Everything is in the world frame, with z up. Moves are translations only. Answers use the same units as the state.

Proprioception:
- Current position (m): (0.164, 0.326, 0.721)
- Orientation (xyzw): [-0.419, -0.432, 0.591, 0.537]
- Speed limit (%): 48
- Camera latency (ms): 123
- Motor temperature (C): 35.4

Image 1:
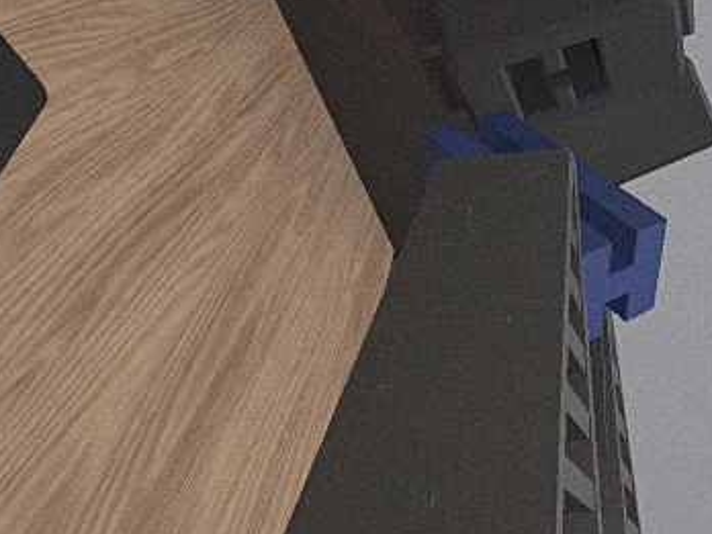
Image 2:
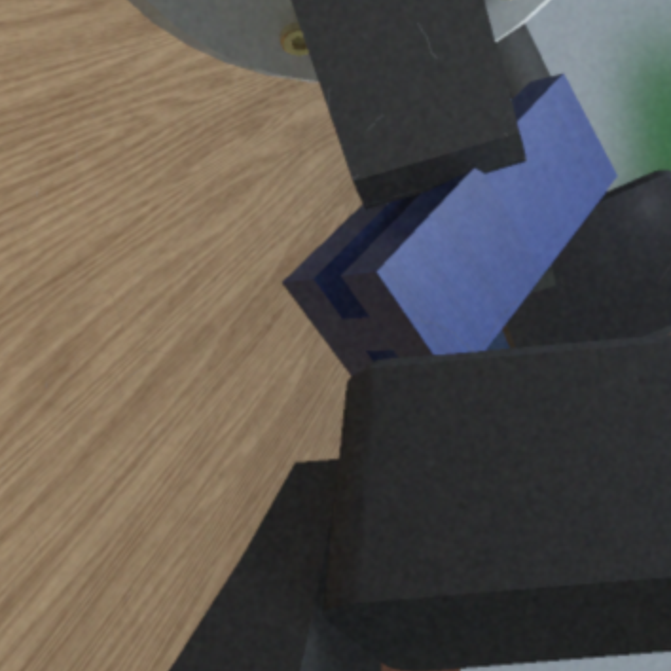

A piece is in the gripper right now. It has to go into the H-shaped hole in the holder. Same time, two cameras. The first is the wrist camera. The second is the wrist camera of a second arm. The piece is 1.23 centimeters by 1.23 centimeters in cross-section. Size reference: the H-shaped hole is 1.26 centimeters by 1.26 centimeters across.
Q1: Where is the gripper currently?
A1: (0.164, 0.326, 0.721)

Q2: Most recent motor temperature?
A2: 35.4 C

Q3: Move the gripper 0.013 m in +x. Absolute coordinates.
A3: (0.177, 0.326, 0.721)
